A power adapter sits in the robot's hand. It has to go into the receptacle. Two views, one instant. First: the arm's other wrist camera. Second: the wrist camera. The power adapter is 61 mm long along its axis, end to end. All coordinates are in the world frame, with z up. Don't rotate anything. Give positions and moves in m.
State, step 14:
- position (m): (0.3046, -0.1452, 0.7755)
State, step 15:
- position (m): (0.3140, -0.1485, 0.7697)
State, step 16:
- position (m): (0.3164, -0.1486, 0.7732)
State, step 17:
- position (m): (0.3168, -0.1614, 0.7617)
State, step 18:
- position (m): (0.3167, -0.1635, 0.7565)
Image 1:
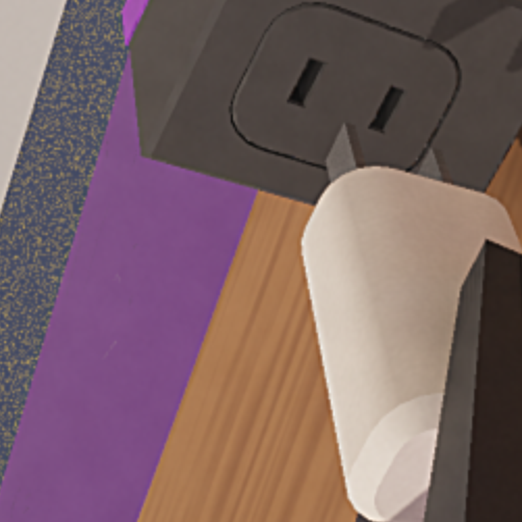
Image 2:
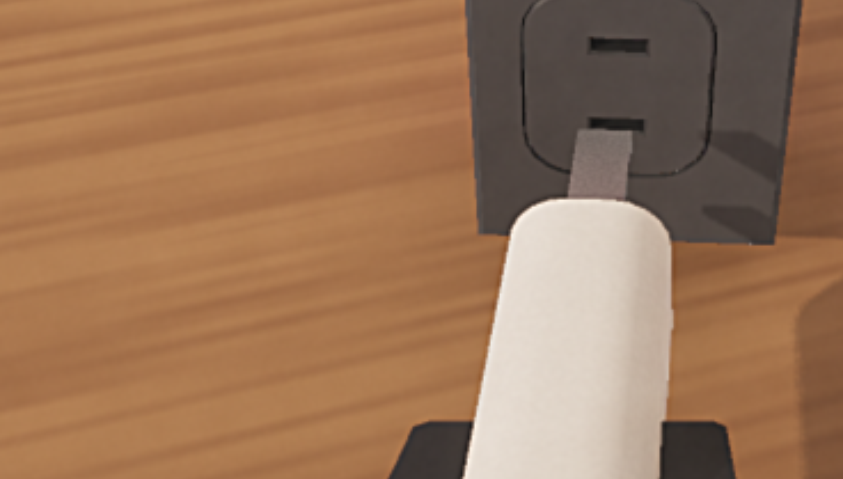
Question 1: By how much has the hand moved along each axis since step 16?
(0.0003, -0.0149, -0.0167)

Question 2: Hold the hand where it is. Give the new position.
(0.3167, -0.1635, 0.7565)
